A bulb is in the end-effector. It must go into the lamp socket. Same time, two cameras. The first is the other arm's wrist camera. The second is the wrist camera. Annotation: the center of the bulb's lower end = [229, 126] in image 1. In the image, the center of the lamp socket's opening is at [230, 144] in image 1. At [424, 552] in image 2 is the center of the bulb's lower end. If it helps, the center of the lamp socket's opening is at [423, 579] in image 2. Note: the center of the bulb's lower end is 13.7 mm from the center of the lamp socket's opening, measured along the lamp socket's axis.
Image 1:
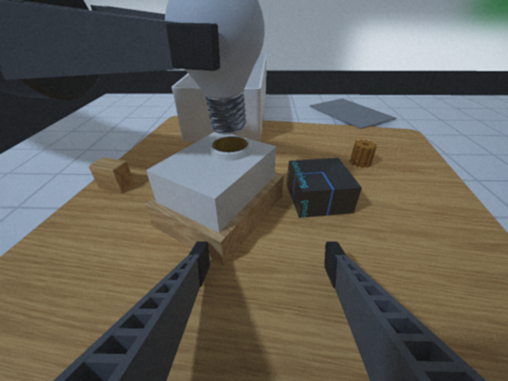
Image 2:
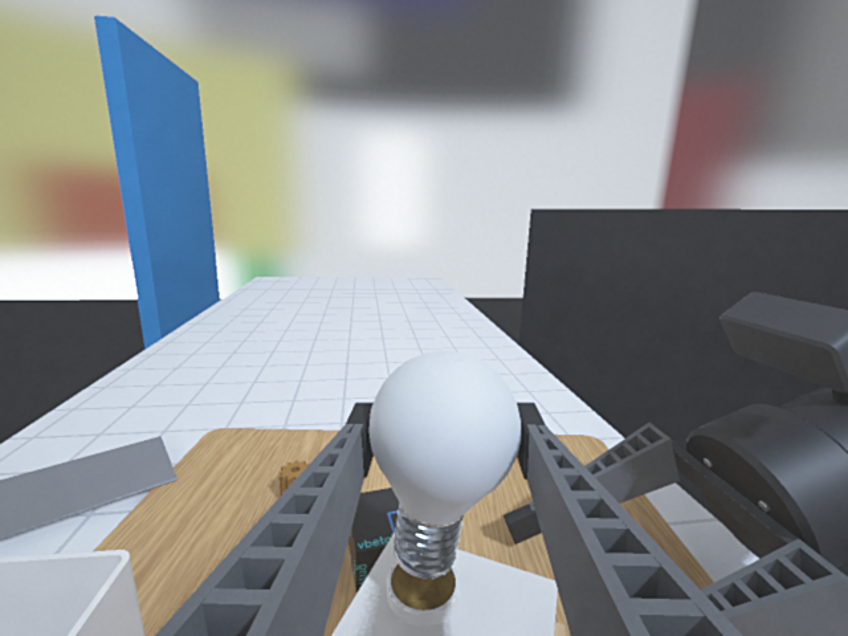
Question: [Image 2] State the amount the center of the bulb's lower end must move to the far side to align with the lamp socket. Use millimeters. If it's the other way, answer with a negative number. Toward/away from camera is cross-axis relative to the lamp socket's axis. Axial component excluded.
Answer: -0.2
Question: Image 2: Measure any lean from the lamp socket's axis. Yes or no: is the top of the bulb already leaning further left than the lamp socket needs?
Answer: no
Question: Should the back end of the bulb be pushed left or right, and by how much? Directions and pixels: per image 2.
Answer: Left, 6°
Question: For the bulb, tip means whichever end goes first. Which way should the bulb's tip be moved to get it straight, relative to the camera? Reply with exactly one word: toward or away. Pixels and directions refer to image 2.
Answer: toward
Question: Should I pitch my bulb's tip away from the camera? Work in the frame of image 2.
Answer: No.
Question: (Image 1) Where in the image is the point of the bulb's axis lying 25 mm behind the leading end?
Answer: [224, 91]
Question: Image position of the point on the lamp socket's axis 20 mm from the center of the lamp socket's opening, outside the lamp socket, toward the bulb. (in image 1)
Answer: [228, 118]
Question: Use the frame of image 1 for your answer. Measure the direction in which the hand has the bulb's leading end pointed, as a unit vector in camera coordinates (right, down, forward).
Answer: [0.06, 0.74, 0.67]
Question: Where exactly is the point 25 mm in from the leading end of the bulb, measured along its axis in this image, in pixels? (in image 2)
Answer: [432, 500]
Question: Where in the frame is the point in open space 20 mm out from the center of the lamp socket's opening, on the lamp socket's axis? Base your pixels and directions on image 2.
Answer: [424, 539]
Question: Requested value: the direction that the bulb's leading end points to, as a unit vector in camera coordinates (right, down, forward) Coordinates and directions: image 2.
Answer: [-0.12, 0.95, 0.28]
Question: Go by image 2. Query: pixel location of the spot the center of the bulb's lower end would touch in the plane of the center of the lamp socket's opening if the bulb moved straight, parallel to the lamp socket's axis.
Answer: [423, 579]
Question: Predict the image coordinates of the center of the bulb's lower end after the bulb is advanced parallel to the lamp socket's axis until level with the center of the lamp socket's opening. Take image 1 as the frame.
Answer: [230, 144]
